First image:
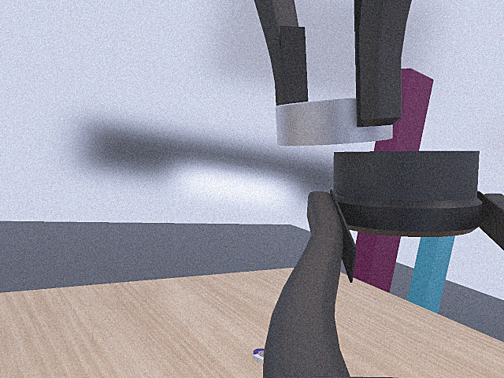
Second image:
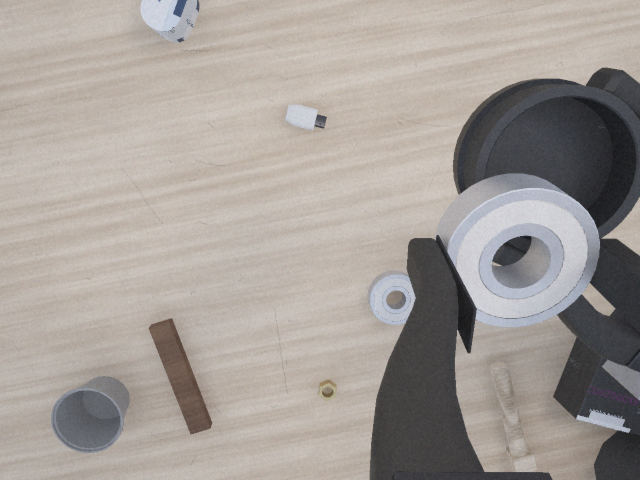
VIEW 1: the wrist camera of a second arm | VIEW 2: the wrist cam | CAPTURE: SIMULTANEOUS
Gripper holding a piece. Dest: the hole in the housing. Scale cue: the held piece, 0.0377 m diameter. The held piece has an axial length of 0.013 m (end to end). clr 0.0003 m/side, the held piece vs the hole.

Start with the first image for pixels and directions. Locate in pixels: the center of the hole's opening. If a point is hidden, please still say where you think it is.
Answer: (402, 151)

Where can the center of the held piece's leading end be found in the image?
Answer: (333, 141)

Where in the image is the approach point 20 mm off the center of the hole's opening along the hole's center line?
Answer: (404, 89)

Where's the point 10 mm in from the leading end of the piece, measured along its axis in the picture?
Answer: (332, 110)

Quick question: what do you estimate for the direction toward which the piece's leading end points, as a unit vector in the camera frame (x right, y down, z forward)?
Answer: [0.07, 0.98, 0.18]

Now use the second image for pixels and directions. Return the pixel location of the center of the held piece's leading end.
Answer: (504, 242)

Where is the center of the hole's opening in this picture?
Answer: (560, 173)

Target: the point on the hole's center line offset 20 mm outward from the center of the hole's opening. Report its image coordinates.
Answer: (596, 190)

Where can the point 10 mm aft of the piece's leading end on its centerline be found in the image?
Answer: (517, 257)

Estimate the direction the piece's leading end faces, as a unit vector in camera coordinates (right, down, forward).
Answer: [0.00, -0.41, 0.91]

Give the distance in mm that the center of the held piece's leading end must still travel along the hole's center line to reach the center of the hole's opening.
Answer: 3.7 mm

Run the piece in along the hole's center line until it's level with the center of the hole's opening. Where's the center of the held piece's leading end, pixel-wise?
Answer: (500, 237)

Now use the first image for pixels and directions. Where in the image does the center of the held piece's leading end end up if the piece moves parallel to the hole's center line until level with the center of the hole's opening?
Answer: (333, 152)

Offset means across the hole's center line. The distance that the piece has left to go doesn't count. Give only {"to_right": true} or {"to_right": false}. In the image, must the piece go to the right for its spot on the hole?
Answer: {"to_right": true}

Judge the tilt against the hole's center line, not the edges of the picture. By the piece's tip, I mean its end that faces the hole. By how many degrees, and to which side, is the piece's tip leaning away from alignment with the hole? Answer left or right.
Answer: 2.3 degrees, right

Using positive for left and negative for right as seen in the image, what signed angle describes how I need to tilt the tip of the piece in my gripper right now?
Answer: 2.3°

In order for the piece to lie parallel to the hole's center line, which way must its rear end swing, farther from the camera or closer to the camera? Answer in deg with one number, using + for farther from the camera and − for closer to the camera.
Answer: 5.2

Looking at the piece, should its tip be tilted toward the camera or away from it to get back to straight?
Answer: toward
